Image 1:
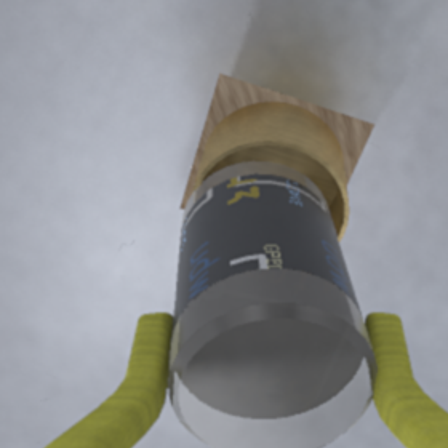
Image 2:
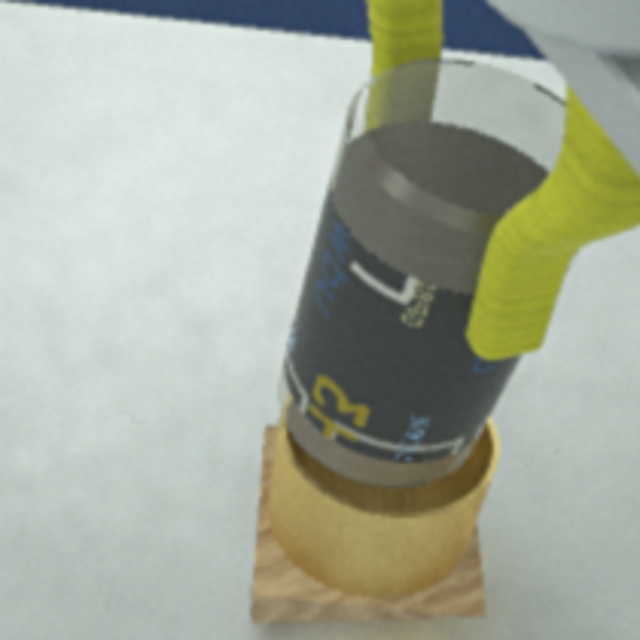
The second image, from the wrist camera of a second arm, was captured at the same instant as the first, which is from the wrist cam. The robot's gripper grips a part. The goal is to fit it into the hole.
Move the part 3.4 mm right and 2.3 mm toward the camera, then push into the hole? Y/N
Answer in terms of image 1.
No. Swing the part's back end 6.0° left and 3.4° away from the camera, pivoting on its leading end. Then make that move, and slide it straight in.
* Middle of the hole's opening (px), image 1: (269, 213)
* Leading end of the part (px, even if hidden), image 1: (256, 225)
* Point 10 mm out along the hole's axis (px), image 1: (268, 233)
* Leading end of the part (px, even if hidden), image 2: (376, 408)
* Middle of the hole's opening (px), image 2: (389, 431)
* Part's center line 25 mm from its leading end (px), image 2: (410, 321)
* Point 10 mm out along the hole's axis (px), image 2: (398, 395)
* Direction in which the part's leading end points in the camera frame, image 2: [-0.16, 0.56, 0.81]
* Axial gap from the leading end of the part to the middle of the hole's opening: 3.2 mm
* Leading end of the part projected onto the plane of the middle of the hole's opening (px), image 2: (373, 419)
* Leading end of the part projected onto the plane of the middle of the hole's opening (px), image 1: (256, 219)
